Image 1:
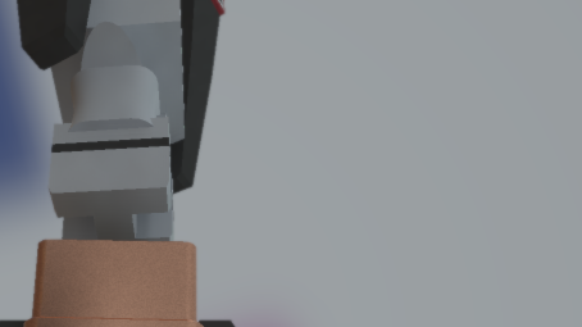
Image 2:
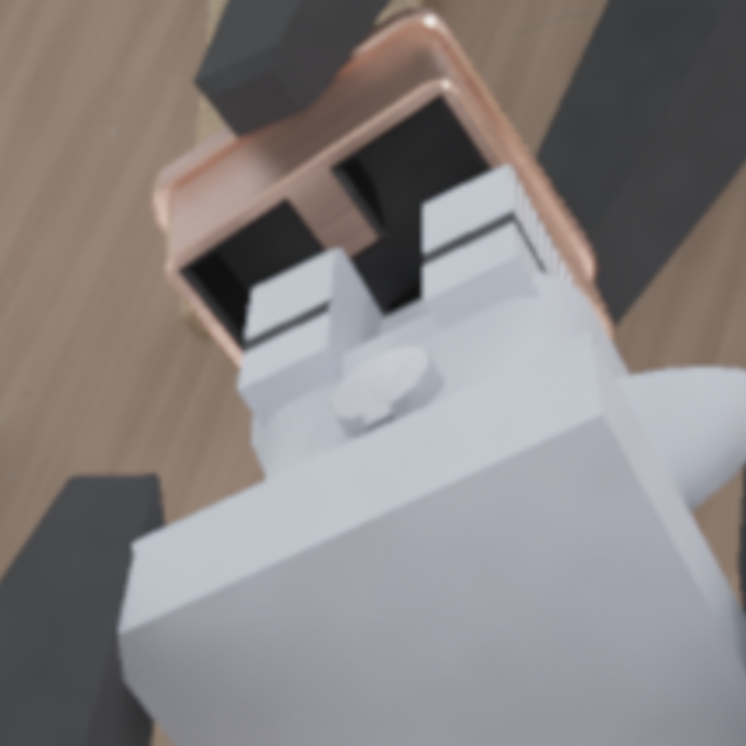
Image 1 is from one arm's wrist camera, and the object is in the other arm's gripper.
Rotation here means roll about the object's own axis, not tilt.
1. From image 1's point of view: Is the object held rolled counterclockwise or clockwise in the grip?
clockwise
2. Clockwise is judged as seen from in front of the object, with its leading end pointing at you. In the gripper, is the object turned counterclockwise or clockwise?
clockwise
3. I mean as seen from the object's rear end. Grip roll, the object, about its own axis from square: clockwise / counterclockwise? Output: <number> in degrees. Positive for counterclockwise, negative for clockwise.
26
